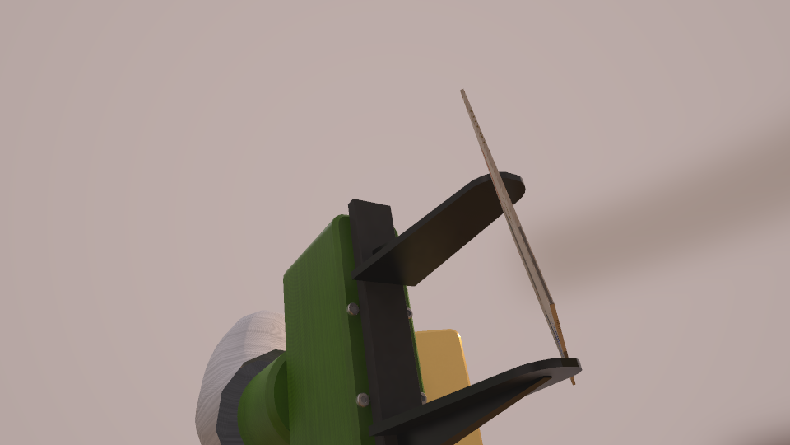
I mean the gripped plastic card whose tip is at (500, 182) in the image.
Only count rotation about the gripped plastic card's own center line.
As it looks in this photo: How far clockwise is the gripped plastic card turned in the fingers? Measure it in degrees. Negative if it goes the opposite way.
-5.7
